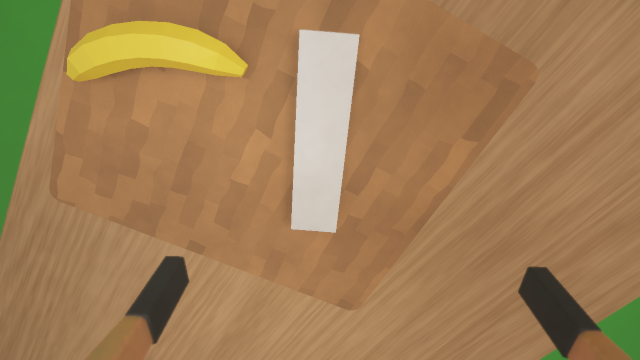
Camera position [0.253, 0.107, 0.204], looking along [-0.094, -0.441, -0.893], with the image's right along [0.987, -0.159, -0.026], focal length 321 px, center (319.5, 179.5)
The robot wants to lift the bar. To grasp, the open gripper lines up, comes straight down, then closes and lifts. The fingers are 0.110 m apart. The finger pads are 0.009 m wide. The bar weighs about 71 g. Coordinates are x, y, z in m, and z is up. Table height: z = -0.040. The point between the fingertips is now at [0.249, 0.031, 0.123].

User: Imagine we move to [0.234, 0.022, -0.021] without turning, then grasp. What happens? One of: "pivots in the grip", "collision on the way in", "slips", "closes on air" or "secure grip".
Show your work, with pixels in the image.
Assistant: Open fingertips: [248, 146] and [395, 149]
Their height above the table: 0.019 m
Way in: clear.
Between the pads: nothing. They close 0.006 m short of it.
Answer: closes on air
